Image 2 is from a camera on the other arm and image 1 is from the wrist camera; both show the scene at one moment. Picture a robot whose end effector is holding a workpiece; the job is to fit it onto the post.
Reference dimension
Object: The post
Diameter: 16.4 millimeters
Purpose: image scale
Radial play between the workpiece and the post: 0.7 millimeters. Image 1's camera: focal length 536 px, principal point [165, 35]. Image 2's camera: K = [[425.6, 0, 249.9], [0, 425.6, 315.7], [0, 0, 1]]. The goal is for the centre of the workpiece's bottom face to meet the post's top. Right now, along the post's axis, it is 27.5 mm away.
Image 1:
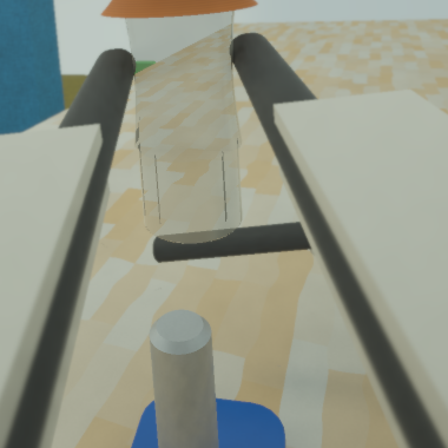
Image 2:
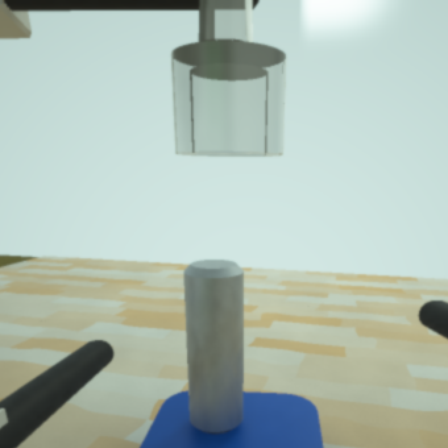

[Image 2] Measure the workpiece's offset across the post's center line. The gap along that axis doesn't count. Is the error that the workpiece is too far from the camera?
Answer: No
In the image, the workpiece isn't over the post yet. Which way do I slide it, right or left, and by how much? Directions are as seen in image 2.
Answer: Left, 4 mm
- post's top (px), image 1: [179, 324]
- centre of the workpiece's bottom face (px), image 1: [193, 218]
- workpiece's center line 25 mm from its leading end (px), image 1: [186, 126]
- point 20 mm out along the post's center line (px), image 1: [174, 254]
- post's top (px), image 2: [213, 263]
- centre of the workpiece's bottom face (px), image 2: [229, 155]
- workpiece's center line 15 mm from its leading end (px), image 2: [229, 85]
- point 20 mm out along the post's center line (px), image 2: [212, 186]
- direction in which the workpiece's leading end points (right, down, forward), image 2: [-0.01, 0.95, 0.32]
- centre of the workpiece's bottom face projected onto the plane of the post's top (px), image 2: [230, 267]
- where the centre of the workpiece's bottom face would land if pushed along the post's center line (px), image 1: [199, 313]
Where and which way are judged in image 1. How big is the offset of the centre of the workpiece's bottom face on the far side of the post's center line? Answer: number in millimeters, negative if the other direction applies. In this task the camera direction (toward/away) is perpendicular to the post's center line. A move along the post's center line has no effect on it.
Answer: 4
